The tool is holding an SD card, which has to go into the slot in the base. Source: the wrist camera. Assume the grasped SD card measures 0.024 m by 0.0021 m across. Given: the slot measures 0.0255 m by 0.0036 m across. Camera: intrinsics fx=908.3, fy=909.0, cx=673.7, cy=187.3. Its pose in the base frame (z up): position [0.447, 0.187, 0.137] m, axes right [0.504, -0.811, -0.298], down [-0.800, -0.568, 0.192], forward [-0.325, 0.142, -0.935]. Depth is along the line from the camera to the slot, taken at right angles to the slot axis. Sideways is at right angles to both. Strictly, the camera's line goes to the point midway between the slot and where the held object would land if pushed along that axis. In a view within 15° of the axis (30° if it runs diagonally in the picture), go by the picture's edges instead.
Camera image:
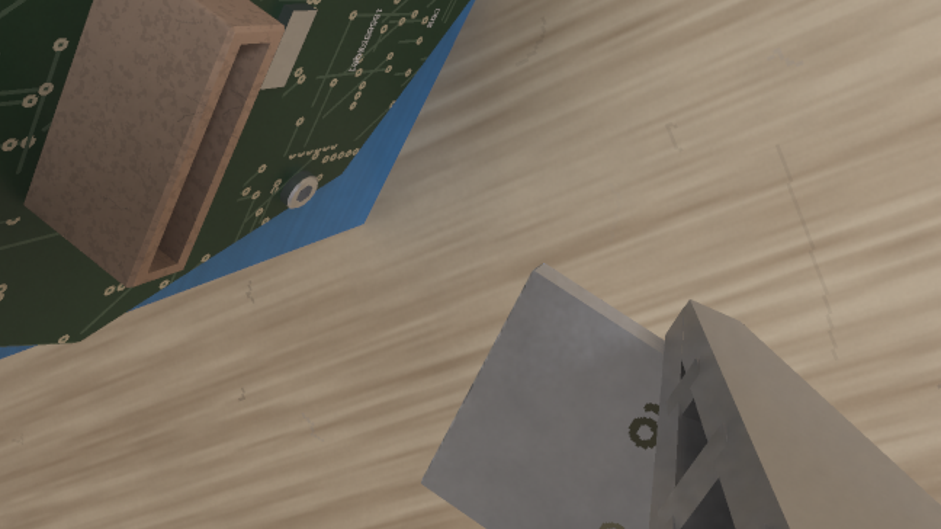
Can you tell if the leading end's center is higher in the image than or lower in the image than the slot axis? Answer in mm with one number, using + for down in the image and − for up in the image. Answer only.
0
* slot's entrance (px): (206, 161)

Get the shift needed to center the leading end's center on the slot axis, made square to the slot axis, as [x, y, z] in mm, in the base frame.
[0.1, 0.0, -0.7]
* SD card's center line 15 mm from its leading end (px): (624, 474)
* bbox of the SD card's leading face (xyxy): [419, 261, 542, 482]
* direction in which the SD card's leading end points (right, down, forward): [-0.84, -0.53, 0.11]

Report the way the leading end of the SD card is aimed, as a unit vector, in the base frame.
[-0.04, 1.00, 0.05]

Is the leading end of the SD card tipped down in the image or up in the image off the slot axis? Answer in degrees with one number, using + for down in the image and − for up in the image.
3

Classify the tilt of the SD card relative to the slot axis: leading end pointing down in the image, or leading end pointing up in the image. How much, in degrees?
down, 3°

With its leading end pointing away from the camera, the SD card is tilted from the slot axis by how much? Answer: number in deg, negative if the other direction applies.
-1
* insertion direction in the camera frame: [-0.81, -0.57, 0.14]
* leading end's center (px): (478, 376)

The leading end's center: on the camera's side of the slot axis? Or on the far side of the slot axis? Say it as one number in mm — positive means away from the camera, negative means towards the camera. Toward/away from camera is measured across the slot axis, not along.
-1

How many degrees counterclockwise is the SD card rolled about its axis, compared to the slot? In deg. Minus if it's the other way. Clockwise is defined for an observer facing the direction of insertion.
0
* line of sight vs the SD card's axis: 80°
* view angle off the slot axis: 59°
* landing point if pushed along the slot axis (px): (200, 163)
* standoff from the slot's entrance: 32 mm
